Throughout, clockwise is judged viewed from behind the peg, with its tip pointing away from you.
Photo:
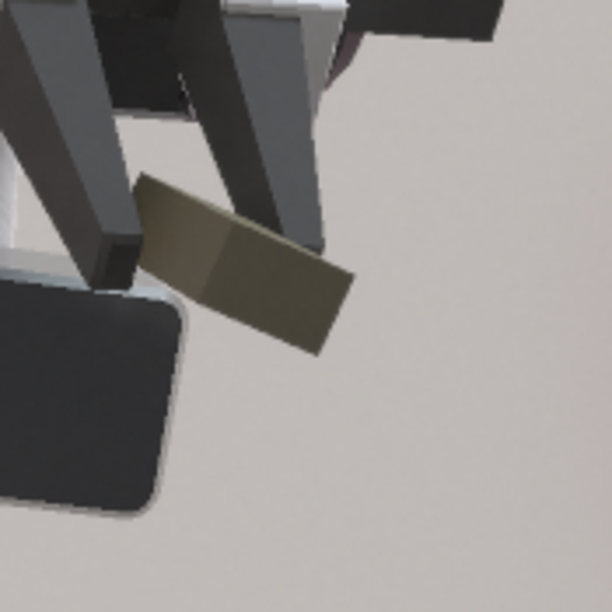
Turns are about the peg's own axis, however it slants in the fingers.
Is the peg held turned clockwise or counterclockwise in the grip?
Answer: counterclockwise

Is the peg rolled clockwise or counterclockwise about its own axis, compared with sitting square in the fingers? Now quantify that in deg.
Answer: 20° counterclockwise
